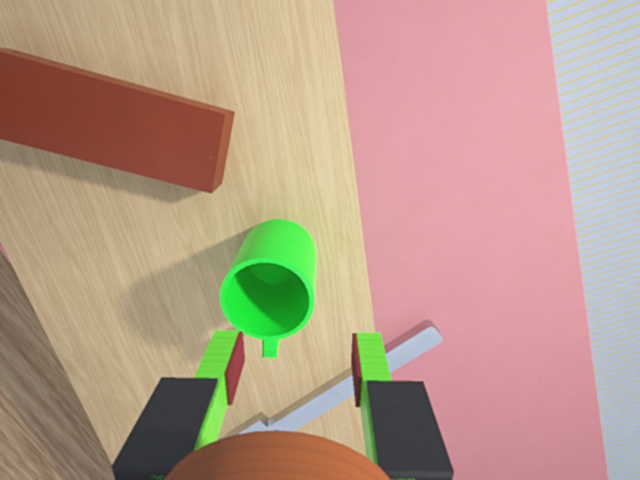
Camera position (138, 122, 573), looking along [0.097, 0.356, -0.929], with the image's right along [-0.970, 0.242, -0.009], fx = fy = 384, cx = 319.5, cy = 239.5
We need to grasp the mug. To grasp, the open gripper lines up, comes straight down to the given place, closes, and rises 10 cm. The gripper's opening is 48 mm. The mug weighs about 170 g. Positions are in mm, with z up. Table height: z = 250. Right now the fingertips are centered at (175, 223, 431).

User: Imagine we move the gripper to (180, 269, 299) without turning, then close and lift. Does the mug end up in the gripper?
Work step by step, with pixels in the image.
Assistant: Open fingertips: (287, 290) and (347, 291)
Their height above the table: 49 mm
Way in: clear.
The fingers overlap it by 34 mm from their tips.
Width at the pads: 6 mm
Once gripped, the pads press on it about 5° from head-on.
Weight: about 170 g
Center of mass: (274, 278), 31 mm horizontally from the middle of where it's gripped
The pads can hold that.
Answer: Yes.

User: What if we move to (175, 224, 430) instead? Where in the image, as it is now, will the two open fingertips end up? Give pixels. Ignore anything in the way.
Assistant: (245, 345) and (351, 347)
